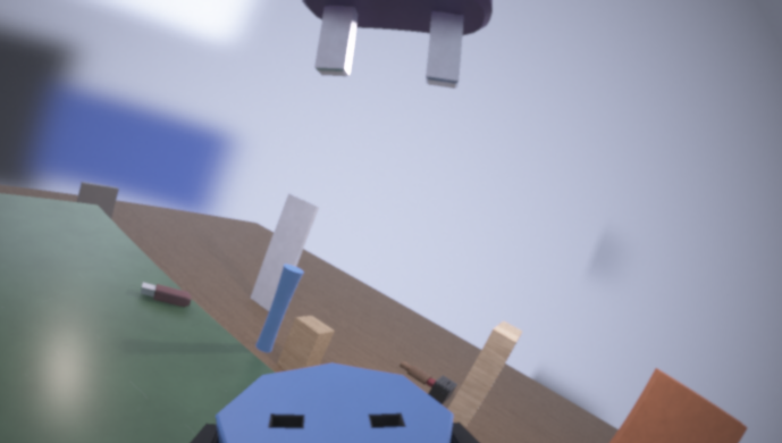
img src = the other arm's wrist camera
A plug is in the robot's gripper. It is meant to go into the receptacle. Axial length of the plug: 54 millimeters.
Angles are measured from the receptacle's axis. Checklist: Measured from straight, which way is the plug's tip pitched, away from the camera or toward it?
The tip is pitched 2° toward the camera.
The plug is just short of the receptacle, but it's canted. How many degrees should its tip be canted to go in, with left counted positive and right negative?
-7°
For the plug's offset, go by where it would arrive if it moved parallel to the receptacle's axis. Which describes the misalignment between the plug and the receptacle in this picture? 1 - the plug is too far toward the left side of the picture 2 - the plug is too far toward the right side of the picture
2
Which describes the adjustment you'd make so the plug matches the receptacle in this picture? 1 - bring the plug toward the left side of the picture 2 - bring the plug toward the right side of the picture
1
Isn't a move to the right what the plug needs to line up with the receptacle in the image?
No
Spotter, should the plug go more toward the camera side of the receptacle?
Yes
